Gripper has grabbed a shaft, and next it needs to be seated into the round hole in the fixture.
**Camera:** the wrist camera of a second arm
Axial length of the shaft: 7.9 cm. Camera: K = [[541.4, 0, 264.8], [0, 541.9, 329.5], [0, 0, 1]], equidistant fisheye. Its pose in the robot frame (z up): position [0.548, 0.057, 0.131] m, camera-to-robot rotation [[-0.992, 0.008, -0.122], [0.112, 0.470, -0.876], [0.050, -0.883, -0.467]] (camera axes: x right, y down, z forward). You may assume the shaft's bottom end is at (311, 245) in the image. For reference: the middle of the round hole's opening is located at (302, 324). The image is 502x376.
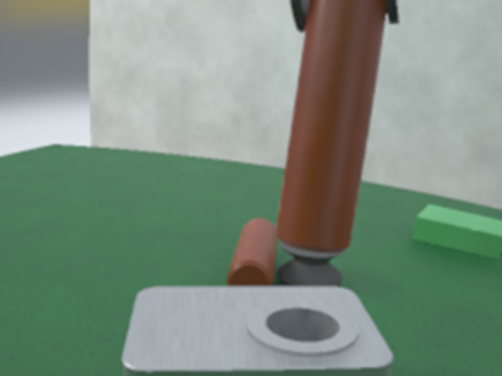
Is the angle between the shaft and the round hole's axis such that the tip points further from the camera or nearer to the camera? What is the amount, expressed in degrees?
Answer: 9° nearer
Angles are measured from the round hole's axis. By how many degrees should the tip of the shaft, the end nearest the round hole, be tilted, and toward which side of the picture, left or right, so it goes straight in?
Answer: 4° to the right
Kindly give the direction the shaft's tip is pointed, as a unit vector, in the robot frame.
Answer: [0.10, 0.13, -0.99]
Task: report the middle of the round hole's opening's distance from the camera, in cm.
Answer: 17.6 cm
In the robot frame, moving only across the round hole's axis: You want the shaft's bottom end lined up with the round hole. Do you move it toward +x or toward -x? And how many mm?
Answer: 0.0 mm
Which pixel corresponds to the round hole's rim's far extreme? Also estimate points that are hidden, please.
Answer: (304, 308)
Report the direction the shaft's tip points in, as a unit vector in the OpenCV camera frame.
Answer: [-0.14, 0.93, 0.33]
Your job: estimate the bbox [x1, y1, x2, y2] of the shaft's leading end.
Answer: [280, 238, 342, 253]
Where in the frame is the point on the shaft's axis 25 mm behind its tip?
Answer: (324, 163)
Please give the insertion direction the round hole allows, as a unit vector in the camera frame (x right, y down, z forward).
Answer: [-0.05, 0.88, 0.47]
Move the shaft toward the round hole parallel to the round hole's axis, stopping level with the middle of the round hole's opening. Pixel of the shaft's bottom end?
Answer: (304, 327)
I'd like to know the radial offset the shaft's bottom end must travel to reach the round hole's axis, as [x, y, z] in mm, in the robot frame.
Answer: [0.0, -2.6, 0.0]
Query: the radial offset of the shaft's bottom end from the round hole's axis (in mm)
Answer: 2.6
